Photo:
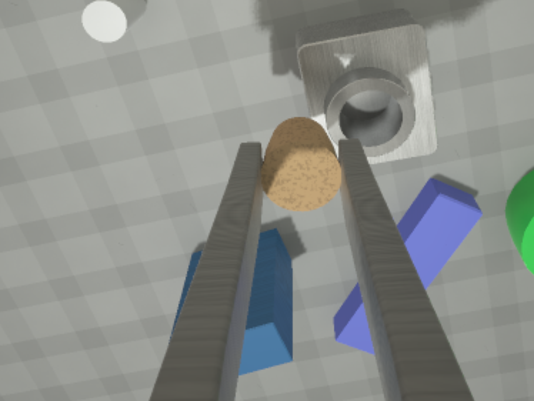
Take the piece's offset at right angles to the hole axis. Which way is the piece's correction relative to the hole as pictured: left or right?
Right
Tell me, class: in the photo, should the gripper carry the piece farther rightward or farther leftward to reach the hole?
It should carry it farther rightward.
